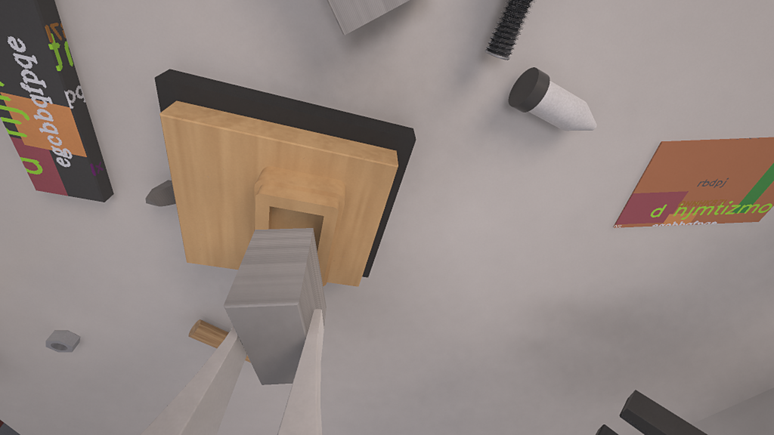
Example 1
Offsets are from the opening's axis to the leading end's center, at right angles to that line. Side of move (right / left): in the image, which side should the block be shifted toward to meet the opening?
Left
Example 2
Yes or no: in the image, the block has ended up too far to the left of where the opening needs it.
No
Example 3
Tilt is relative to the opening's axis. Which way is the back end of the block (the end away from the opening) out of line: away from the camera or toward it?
Toward it
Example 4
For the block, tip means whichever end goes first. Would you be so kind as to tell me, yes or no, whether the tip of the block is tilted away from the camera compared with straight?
Yes
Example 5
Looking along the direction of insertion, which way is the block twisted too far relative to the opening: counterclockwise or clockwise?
counterclockwise
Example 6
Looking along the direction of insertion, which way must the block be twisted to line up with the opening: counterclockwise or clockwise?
clockwise
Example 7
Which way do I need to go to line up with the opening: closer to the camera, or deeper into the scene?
Deeper into the scene.
